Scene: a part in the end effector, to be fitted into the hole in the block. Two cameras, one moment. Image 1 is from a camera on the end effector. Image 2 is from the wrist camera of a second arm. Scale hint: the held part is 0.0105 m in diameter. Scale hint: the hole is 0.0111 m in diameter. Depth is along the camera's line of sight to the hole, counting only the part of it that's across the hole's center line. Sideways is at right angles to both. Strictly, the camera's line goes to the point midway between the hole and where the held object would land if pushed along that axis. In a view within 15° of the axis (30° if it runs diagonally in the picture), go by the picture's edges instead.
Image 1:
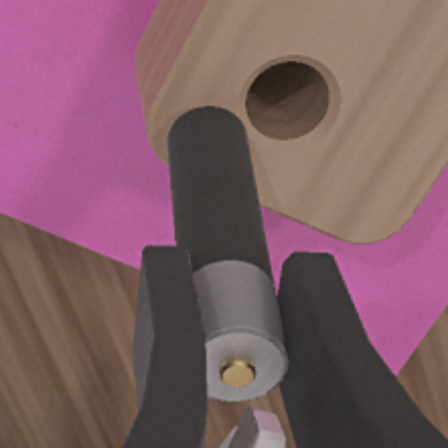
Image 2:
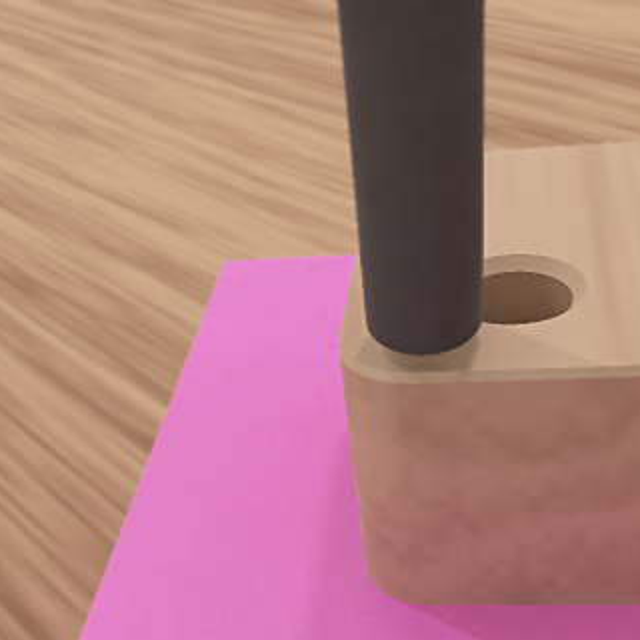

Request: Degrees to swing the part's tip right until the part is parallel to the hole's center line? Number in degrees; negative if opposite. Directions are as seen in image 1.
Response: -6
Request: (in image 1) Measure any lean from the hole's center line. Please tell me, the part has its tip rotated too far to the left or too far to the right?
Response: Too far to the right.
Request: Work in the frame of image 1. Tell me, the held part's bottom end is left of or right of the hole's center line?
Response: Left
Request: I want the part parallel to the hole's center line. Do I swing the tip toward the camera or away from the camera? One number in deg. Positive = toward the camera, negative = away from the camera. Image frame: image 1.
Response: -7
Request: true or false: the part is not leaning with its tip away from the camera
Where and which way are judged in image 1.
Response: true
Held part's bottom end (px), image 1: (206, 139)
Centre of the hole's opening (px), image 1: (289, 104)
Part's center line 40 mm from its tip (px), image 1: (233, 341)
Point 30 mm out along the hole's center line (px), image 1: (338, 204)
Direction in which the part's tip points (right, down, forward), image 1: [0.05, -0.60, 0.80]
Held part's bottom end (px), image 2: (424, 319)
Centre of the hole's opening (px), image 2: (514, 287)
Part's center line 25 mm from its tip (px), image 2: (413, 55)
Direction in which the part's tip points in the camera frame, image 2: [0.10, 0.67, 0.73]
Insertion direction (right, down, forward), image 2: [0.11, 0.78, 0.61]
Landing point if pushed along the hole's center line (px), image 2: (425, 336)
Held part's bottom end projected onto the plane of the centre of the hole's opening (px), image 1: (205, 134)
